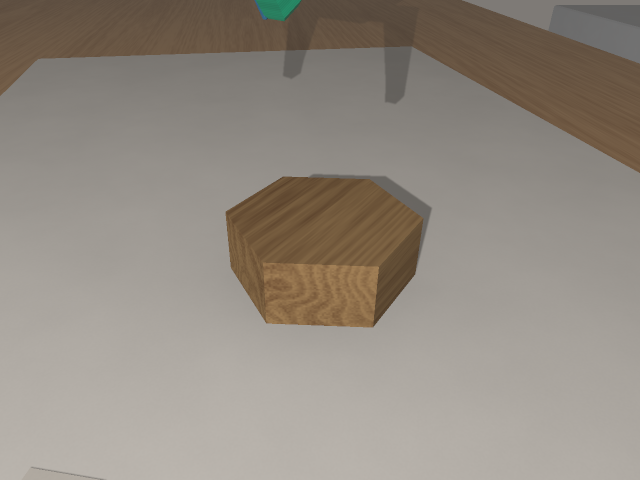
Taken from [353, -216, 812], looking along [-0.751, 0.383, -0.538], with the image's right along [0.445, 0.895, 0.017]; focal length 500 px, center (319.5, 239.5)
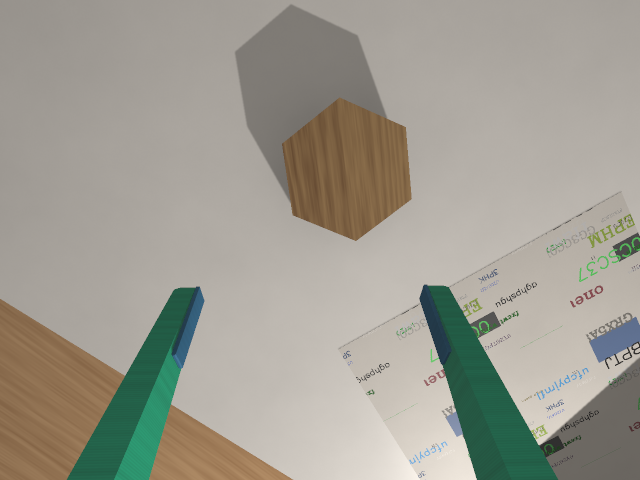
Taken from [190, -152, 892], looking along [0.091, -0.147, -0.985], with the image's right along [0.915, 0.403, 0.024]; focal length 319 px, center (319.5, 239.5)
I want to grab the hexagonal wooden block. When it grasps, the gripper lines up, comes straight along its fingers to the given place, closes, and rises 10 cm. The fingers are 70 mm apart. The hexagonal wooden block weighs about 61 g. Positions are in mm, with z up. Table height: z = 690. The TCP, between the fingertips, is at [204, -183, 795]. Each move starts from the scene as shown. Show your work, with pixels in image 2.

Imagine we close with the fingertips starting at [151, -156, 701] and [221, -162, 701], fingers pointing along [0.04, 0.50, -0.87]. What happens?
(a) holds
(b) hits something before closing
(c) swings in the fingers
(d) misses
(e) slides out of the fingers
Open fingertips: [248, 163] and [353, 220]
Their height above the table: 11 mm
Way in: a finger hits the hexagonal wooden block at [348, 238].
Answer: b

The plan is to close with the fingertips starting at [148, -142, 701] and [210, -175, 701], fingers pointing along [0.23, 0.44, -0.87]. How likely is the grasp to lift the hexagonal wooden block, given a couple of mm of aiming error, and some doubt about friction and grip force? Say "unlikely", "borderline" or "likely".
Open fingertips: [252, 138] and [328, 232]
Their height above the table: 11 mm
Way in: clear.
The fingers overlap it by 18 mm from their tips.
They meet a corner or a slope.
That's too steep for friction to hold.
Answer: unlikely
